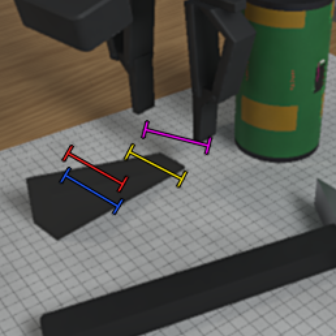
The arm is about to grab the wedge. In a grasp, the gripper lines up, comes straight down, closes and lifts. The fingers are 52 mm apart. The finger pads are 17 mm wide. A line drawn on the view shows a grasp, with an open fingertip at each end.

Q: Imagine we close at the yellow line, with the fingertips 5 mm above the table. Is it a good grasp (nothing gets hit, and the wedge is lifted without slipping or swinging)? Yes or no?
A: Yes
